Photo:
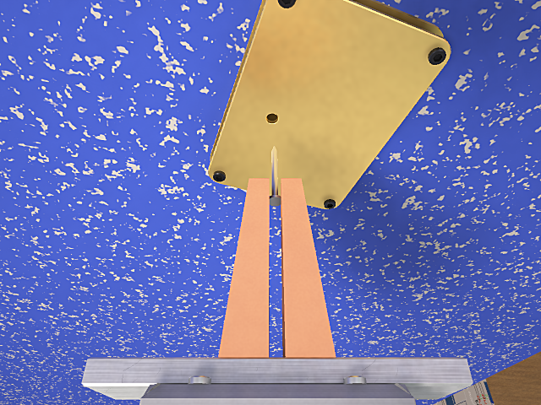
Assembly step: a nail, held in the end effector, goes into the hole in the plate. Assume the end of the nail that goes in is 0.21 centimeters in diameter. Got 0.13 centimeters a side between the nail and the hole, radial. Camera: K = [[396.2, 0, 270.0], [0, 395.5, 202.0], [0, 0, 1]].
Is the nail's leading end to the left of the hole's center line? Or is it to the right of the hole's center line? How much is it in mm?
1 mm right
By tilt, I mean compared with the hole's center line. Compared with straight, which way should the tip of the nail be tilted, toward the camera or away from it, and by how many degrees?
Away from the camera, 2°
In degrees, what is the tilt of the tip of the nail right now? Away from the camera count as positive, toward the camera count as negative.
-2°
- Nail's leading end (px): (274, 145)
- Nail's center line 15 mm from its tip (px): (274, 175)
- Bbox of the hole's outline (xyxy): [266, 113, 278, 123]
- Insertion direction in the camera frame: [0.00, -0.75, 0.66]
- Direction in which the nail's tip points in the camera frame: [0.00, -0.77, 0.64]
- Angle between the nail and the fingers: 6 deg
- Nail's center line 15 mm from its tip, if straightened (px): (274, 174)
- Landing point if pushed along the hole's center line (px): (273, 119)
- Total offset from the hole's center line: 1 mm
